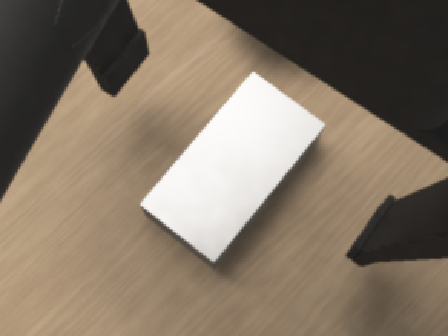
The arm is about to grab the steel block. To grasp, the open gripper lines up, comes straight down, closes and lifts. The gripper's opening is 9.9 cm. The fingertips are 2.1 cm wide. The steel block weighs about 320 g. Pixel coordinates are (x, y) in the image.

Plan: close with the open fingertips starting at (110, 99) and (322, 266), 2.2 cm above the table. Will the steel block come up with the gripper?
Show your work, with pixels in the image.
Way in: clear.
Between the pads: nothing. They close 0.4 cm short of it.
Answer: No
